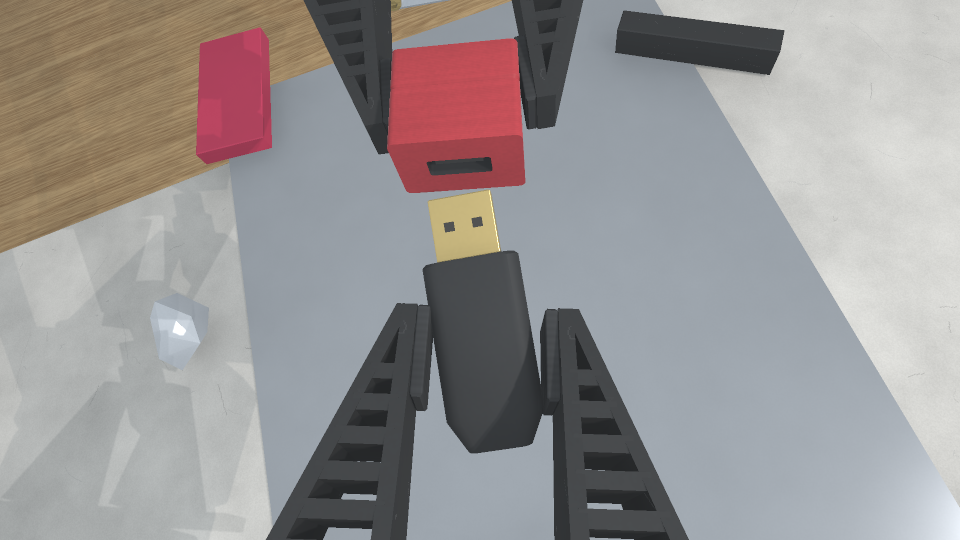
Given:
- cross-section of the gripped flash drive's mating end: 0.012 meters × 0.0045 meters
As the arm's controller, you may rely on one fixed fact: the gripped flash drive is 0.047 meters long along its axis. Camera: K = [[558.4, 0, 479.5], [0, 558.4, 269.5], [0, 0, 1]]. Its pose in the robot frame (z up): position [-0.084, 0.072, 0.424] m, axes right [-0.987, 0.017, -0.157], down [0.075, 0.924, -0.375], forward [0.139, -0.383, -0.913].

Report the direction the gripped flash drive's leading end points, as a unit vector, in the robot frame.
[0.10, -0.94, 0.33]

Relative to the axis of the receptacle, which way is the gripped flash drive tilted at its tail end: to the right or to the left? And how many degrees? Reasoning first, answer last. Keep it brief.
Leading end at [459, 196]
30 mm back along its center line: [485, 353]
If it were straight, that would be at [460, 351]
The difference has a component of 26.3 px to the right
At about 5.61 px/mm, that's 26.3 / 5.61 = 4.7 mm
Its tail end leans asin(4.7 / 30) = 9° that way, so its leading end points to the left
So: 9 degrees right

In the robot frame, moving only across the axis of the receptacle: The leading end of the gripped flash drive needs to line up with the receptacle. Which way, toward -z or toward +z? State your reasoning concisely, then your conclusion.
Move to the right ≈ 0.1 mm, along [-0.98, 0.00, -0.19]
Move further from the camera ≈ 1.7 mm, along [0.19, 0.00, -0.98]
z: 0.1 × -0.19 + 1.7 × -0.98 = -1.7 mm
So: -z

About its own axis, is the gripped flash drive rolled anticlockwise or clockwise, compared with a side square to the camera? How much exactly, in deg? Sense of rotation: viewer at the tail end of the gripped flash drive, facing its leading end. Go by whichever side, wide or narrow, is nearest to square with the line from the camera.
5 degrees anticlockwise

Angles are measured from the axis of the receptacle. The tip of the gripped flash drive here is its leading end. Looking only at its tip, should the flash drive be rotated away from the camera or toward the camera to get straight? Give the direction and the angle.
Away from the camera, 18°

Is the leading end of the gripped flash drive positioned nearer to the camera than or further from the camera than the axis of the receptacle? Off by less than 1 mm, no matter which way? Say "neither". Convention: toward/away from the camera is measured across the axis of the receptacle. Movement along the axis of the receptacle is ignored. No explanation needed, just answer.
Nearer

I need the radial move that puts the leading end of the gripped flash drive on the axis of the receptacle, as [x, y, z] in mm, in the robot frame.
[0.3, 0.0, -1.7]

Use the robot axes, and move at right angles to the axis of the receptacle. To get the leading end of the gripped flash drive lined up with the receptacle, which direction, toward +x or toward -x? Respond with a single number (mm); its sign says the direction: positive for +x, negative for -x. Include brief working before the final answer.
Move to the right ≈ 0.1 mm, along [-0.98, 0.00, -0.19]
Move further from the camera ≈ 1.7 mm, along [0.19, 0.00, -0.98]
x: 0.1 × -0.98 + 1.7 × 0.19 = 0.2 mm
So: 0.2
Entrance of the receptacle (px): [460, 166]
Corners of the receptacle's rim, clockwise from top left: [425, 161], [490, 156], [493, 171], [430, 175]
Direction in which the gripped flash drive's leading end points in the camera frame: [-0.16, -0.98, 0.07]
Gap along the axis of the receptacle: 7.8 mm
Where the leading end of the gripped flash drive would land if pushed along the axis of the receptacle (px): [459, 161]
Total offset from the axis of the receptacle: 1.7 mm
